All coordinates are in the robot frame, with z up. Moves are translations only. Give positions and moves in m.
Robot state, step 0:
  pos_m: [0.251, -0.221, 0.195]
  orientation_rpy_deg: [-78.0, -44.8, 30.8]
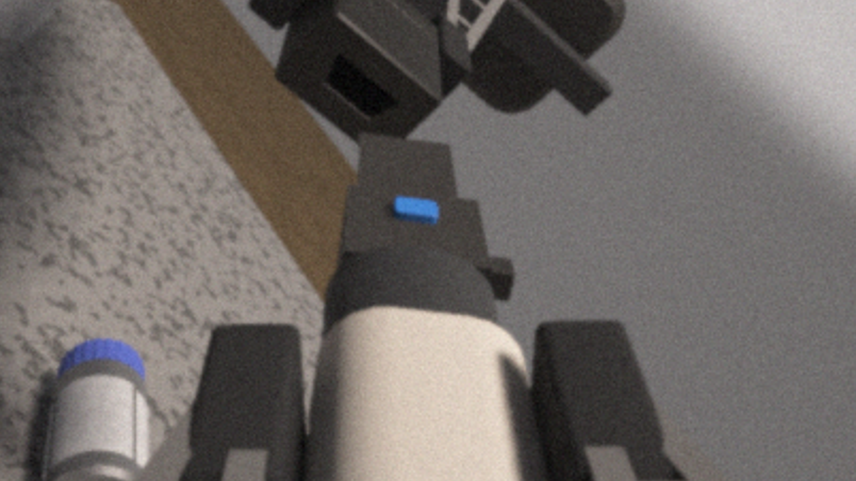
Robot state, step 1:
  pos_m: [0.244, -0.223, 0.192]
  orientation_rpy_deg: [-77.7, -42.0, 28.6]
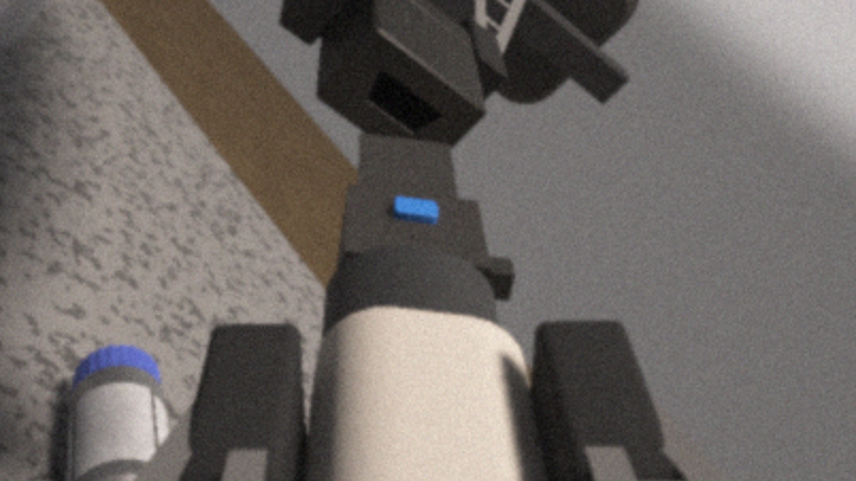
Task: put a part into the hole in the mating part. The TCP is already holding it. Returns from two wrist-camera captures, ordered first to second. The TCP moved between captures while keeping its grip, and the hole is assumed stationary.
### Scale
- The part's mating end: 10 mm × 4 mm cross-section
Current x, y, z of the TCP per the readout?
[0.244, -0.223, 0.192]

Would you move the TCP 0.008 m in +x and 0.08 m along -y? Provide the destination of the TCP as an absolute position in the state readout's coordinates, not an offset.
[0.252, -0.303, 0.192]

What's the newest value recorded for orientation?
[-77.7, -42.0, 28.6]
